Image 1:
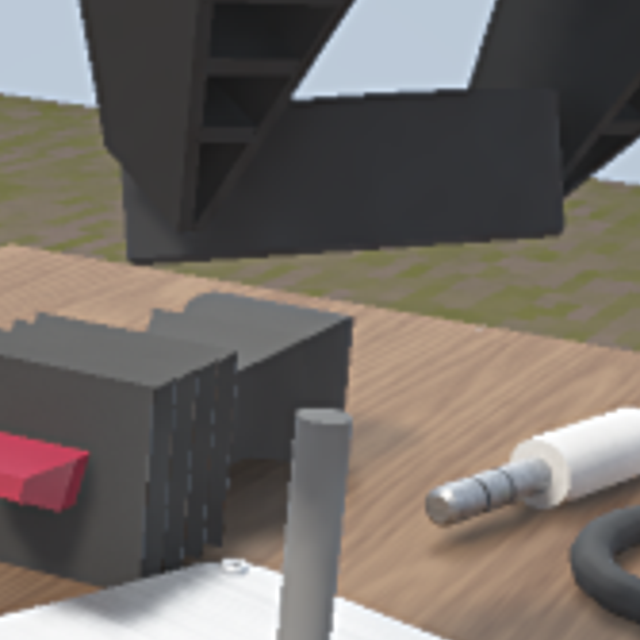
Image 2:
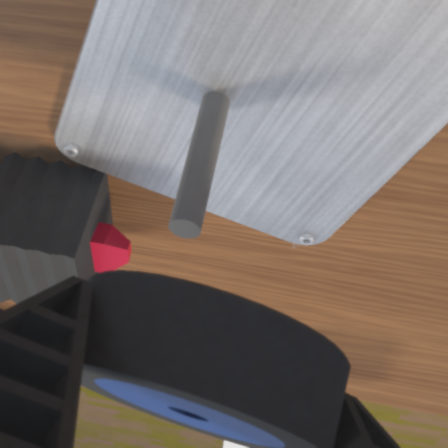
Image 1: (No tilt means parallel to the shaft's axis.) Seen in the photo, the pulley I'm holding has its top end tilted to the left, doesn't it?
Yes
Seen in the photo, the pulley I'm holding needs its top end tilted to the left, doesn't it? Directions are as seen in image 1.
No
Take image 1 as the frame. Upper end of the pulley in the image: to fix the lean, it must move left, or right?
right
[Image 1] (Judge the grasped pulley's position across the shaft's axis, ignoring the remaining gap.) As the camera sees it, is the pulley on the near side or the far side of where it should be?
the near side
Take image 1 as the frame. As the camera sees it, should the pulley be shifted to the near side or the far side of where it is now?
the far side
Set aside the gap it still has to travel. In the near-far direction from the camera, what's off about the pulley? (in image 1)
It's too near the camera.
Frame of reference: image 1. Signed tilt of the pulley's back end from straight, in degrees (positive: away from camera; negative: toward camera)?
+11.1°
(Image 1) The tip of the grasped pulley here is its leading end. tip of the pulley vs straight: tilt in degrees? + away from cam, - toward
-11.1°
